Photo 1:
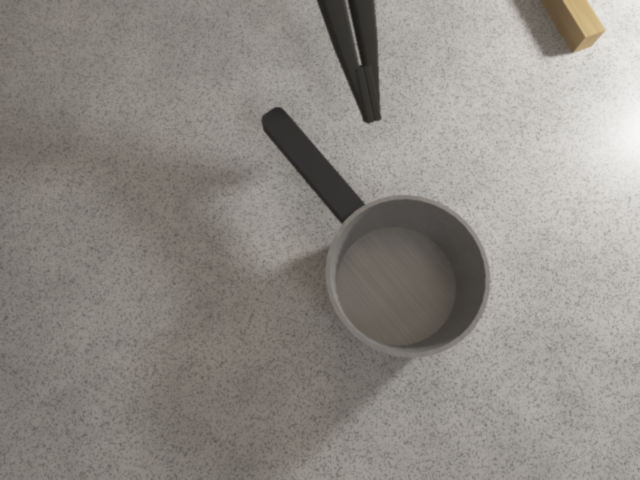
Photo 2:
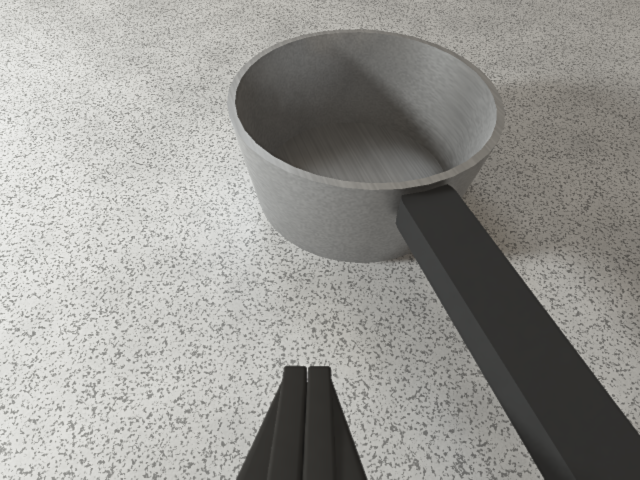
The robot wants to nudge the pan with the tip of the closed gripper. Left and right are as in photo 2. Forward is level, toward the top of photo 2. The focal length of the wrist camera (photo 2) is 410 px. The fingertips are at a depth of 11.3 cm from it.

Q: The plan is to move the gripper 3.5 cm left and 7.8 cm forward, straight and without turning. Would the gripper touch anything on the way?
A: No
